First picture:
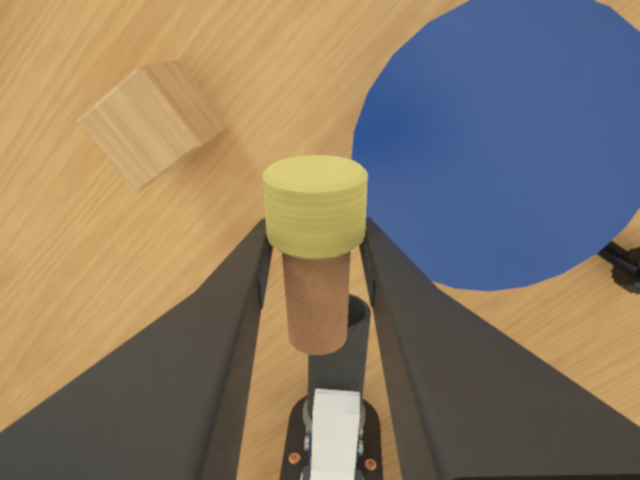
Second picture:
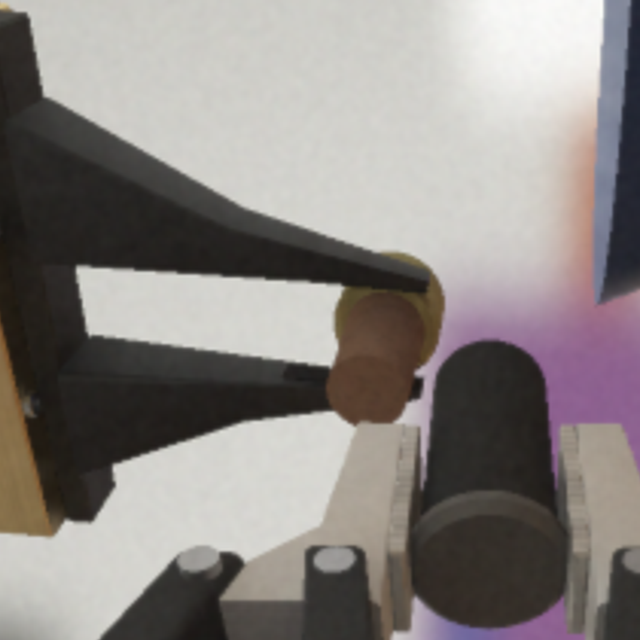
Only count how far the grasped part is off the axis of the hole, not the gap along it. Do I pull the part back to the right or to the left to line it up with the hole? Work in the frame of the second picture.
right
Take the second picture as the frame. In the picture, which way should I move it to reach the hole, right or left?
right
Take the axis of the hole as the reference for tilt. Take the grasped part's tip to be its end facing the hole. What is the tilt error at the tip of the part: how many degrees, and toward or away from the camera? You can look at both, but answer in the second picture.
1.9° toward the camera
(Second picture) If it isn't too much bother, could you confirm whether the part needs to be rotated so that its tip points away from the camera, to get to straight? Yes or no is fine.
Yes
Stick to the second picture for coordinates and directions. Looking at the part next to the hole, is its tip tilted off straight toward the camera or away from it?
Its tip is tilted off toward the camera.
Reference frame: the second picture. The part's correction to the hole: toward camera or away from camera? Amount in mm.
Toward camera, 8.0 mm.
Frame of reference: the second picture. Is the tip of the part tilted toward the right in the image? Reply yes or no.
no
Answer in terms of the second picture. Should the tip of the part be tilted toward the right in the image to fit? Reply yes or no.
yes
